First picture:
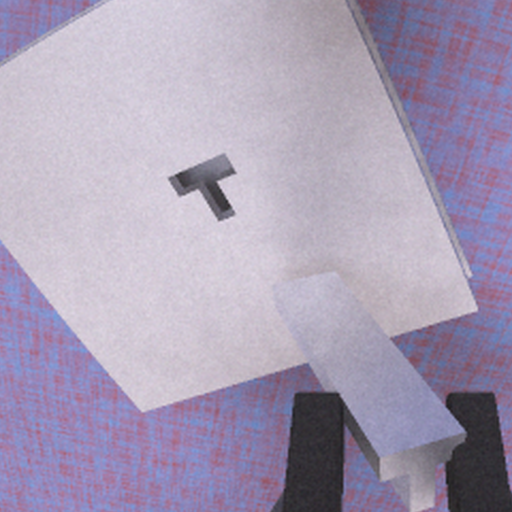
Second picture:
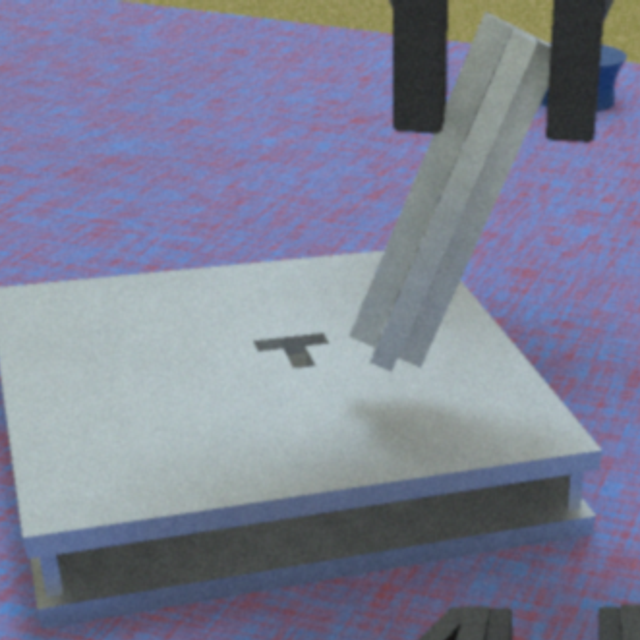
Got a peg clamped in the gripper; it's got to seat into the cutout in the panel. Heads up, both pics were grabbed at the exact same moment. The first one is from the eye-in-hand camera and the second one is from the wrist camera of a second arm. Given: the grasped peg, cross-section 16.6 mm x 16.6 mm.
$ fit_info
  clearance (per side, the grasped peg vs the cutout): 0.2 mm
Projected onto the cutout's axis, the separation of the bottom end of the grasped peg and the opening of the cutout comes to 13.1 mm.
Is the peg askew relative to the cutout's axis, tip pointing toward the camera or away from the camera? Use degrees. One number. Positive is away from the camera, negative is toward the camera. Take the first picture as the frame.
16
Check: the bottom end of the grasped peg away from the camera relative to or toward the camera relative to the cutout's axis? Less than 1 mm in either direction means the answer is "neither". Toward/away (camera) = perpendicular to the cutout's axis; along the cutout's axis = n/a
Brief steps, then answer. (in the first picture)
The first picture: tip at (306, 306), cutout at (211, 192)
The second picture: tip at (383, 355), cutout at (296, 351)
Let g be the gap along the axis, d the offset away from the first picture's camera, and s the offset to the right in the first picture
s ≈ 30.0 mm
In the first picture it looks 18.9 mm out along the axis: 0.53 g + 0.84 d - 0.13 s = 18.9
In the second picture it looks -1.4 mm out along the axis: 0.9 g - 0.38 d - 0.2 s = -1.4
Solving: g = 13.1 mm, d = 18.9 mm
Answer: away
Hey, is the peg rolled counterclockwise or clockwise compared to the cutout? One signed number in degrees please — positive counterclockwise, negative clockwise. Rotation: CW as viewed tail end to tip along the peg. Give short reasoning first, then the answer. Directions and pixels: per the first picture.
Across its tip, its midline runs from (275, 313) to (336, 299)
Matched to the cutout, that would run from (278, 323) to (333, 289)
So it's rolled about 22° clockwise
Answer: -22
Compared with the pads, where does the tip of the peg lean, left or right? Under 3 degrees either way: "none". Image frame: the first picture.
left
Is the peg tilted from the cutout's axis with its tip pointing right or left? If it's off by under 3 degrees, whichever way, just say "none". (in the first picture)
left
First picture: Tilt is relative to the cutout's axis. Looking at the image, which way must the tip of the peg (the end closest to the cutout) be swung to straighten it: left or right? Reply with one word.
right
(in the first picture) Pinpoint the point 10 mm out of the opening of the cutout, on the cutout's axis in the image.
(204, 212)
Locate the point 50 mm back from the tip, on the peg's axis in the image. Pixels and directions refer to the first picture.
(381, 418)
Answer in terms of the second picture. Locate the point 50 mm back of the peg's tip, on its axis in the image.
(481, 131)
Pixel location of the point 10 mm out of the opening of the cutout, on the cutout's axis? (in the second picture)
(294, 311)
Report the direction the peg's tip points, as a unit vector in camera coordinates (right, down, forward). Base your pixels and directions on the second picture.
[-0.42, 0.81, 0.40]
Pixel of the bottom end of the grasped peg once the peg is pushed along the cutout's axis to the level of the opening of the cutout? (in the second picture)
(384, 411)
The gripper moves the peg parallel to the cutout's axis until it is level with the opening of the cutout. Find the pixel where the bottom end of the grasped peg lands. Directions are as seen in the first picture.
(309, 275)
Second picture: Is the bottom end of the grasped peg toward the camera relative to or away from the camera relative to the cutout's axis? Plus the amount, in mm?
toward, 29.9 mm
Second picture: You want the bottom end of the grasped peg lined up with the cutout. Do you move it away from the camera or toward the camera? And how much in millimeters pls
away, 29.9 mm
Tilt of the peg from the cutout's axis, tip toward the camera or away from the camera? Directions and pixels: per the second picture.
toward
